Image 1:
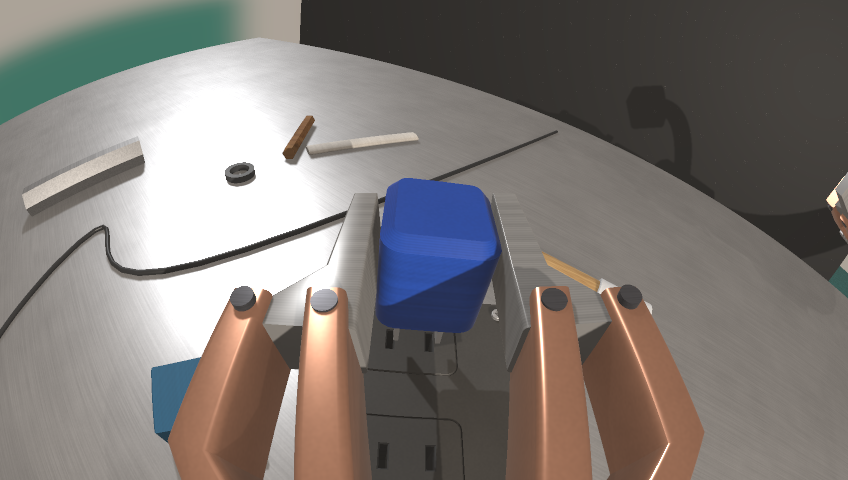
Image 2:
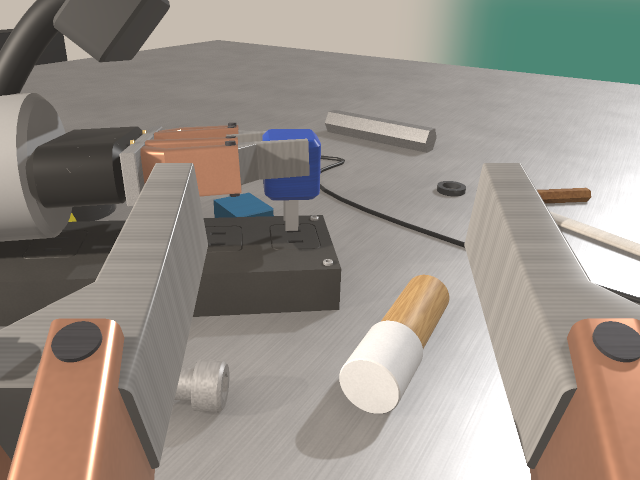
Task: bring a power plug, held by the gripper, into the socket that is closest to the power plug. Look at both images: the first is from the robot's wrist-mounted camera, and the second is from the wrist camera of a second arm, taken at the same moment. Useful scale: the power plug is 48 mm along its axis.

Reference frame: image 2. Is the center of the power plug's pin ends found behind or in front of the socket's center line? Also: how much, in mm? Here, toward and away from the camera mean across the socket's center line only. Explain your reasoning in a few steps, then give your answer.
Image 2: tip at (290, 225), socket at (294, 236)
Image 1: tip at (416, 334), socket at (409, 340)
Let g be the gap along the axis, d the offset away from image 2's camera, and s the offset to the right in image 2
s ≈ -1.9 mm
In image 2 it looks 5.4 mm out along the axis: 0.9 g + 0.43 d = 5.4
In image 1 it looks 1.7 mm across the axis (right is positive): -1.0 d - 0.04 s = 1.7
Solving: g = 6.8 mm, d = -1.6 mm
Final answer: 1.6 mm in front
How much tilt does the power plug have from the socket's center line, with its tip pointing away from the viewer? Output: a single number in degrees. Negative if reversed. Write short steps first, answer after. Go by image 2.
Tip at (290, 225)
30 mm back along its center line: (291, 169)
If it were straight, that would be at (291, 169)
The difference has a component of 0.0 px away from the viewer
At about 0.66 px/mm, that's 0.0 / 0.66 = 0.0 mm
Its upper end leans asin(0.0 / 30) = 0° that way
Final answer: 0
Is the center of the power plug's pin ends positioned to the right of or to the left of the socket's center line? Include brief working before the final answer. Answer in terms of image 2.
Tip at (290, 225), socket at (294, 236)
Gap along the axis ≈ 6.8 mm
Pushed straight in, it lands at (290, 237)
Its miss has a component of 3.6 px to the left
Scale that way ≈ 1.93 px/mm
Offset = 3.6 / 1.93 = 1.9 mm
Final answer: Left
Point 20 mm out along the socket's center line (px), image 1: (417, 301)
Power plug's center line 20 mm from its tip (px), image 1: (425, 291)
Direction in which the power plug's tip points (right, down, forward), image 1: [-0.13, 0.76, 0.63]
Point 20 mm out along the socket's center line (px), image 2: (294, 200)
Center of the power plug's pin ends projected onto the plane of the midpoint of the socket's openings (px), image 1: (414, 346)
